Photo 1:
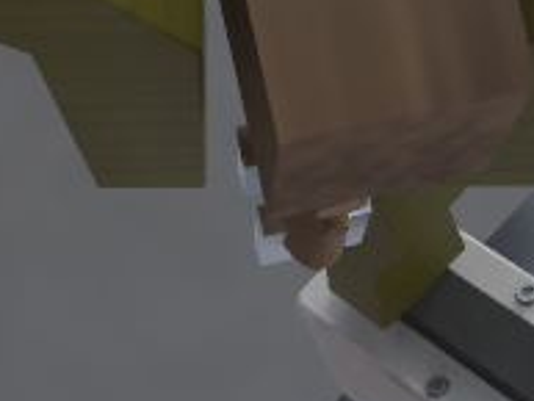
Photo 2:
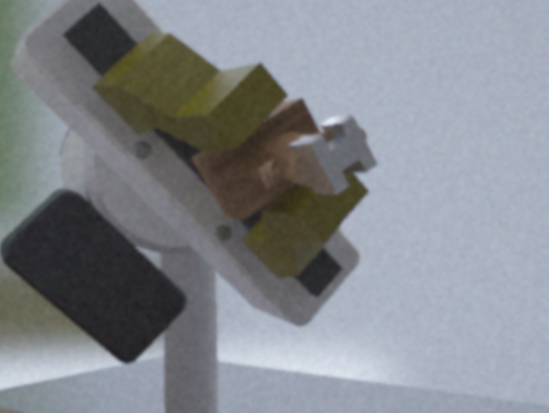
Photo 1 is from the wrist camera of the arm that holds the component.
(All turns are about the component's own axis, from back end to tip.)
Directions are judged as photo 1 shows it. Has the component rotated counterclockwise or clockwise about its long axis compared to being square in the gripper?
Counterclockwise

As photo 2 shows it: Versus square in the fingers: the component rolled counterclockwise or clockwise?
Clockwise

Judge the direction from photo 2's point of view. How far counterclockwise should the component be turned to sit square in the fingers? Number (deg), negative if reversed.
+13

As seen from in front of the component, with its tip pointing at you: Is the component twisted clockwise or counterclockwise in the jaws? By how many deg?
Clockwise, 13°
